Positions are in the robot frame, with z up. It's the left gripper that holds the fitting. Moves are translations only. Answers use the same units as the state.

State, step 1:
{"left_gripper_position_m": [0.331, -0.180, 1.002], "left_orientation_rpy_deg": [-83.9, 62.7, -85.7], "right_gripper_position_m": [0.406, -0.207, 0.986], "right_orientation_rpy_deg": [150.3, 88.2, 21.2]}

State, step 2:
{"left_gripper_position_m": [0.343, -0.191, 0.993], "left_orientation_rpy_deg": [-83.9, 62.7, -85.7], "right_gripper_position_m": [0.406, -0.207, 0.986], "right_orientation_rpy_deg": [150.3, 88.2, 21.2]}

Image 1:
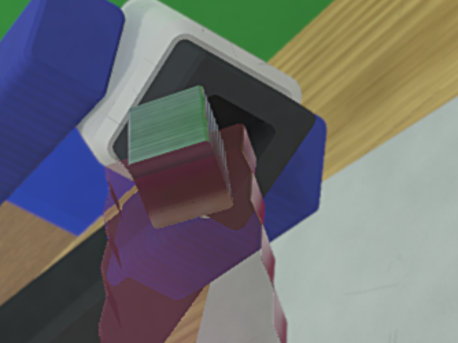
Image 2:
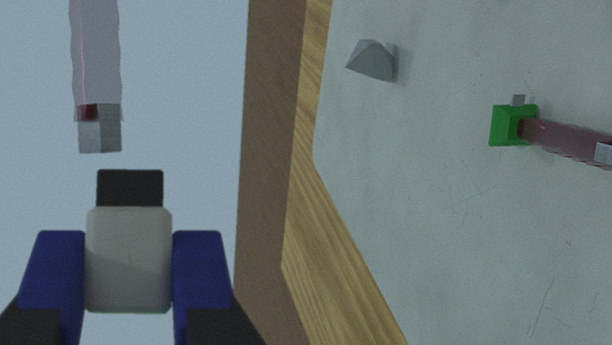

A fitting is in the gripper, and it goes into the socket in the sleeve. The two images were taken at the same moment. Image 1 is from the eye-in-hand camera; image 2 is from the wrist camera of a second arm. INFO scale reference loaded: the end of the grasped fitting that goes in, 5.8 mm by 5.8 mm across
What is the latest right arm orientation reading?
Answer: [150.3, 88.2, 21.2]
